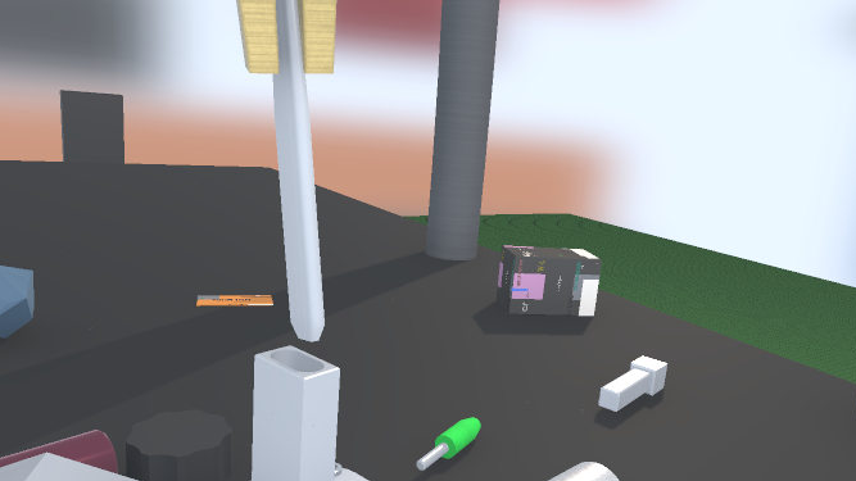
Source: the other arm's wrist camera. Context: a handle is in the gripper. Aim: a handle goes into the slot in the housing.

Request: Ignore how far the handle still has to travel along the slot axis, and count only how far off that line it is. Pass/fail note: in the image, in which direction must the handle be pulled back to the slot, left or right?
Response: Left
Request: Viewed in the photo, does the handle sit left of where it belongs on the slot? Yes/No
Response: No
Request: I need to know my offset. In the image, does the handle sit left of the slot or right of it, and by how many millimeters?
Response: Right of it, 3 mm
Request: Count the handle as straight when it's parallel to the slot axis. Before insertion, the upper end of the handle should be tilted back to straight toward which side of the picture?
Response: Right
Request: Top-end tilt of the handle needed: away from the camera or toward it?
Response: The top end needs tilting 8° toward the camera.
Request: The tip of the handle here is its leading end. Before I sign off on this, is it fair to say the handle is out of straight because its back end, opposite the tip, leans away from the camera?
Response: Yes
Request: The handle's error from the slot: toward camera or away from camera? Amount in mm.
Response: Away from camera, 2 mm.
